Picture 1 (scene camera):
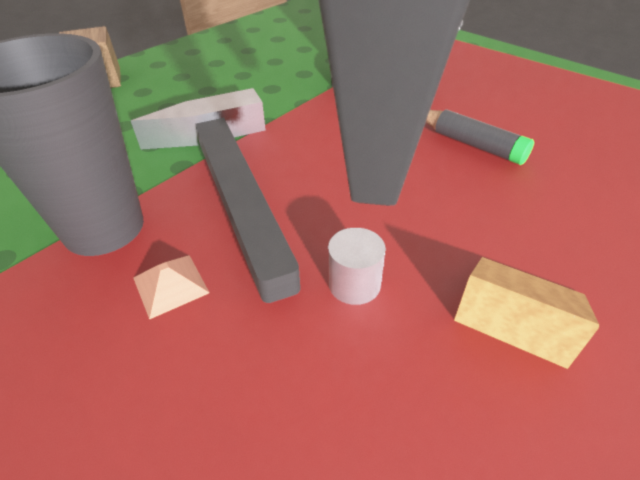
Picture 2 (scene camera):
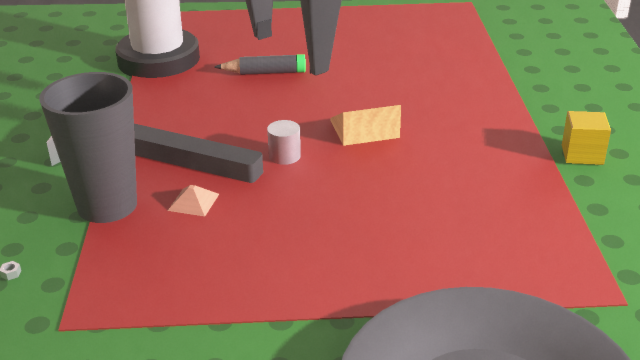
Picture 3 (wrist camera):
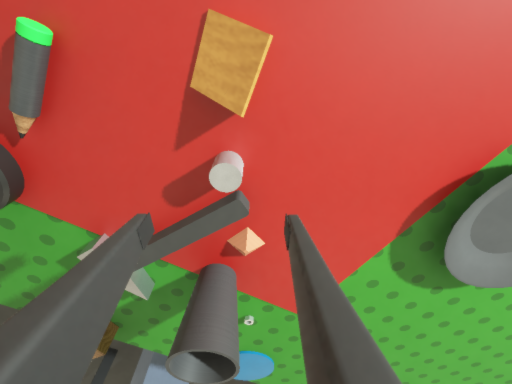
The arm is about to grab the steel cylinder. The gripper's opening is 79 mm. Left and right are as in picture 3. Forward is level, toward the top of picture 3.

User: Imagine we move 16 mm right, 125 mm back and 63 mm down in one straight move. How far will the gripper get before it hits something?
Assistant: About 134 mm

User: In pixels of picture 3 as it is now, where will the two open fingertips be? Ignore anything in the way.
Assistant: (214, 277) and (285, 277)

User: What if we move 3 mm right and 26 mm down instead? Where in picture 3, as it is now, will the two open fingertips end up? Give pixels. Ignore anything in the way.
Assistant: (170, 198) and (284, 199)

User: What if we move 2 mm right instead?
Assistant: (155, 221) and (287, 222)
